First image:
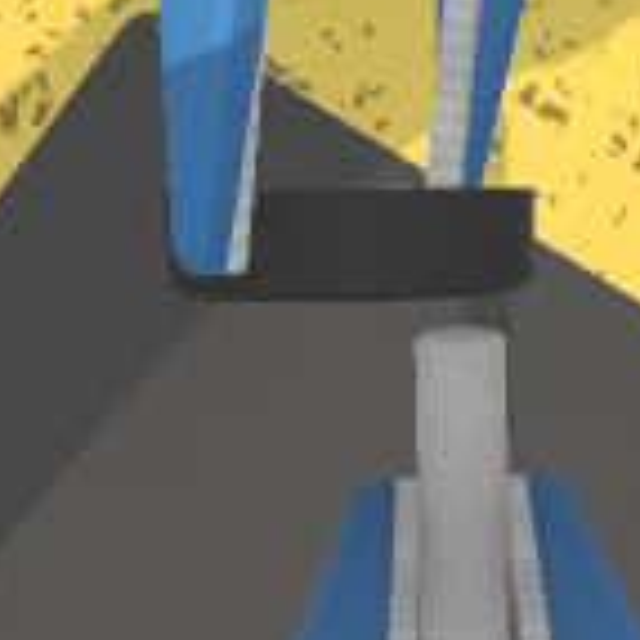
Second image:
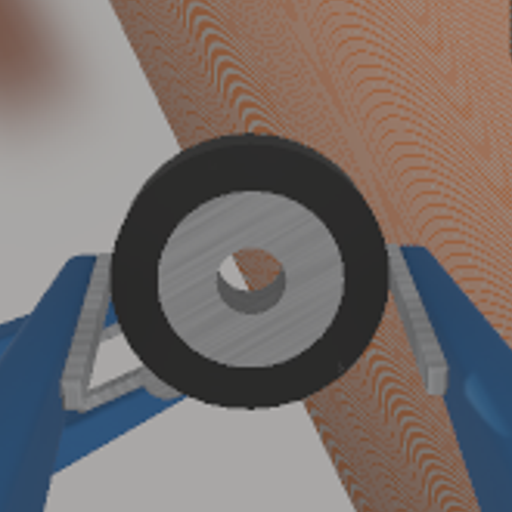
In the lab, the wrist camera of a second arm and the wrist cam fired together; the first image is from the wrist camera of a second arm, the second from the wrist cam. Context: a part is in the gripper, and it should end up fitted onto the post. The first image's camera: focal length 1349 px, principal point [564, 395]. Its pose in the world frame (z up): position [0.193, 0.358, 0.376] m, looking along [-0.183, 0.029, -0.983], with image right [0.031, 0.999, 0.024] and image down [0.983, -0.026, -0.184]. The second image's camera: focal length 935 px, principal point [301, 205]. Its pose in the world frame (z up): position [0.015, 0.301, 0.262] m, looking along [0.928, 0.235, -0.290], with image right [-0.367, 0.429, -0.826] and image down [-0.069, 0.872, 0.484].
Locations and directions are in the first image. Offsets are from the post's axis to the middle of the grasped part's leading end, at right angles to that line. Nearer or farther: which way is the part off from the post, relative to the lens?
Farther
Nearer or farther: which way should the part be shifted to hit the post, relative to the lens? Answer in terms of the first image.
Nearer
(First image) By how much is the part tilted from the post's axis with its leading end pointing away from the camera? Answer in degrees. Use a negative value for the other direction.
-3
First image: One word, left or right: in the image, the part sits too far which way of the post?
left
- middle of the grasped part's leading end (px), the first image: [353, 287]
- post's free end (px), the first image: [460, 333]
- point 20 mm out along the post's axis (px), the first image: [456, 119]
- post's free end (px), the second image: [166, 376]
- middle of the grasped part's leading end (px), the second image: [249, 260]
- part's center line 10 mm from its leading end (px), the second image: [251, 279]
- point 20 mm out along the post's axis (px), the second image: [152, 437]
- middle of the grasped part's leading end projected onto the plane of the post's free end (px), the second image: [250, 256]
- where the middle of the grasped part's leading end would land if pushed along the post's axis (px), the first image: [354, 304]
